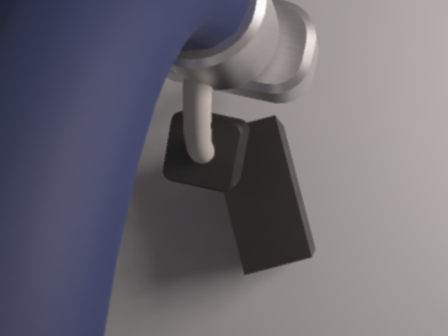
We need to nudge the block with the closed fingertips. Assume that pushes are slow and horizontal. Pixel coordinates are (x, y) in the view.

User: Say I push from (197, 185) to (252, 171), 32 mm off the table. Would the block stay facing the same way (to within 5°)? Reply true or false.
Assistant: false

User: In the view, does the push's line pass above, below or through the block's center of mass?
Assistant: Above it

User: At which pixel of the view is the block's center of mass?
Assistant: (265, 194)

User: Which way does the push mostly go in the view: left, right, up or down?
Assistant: right
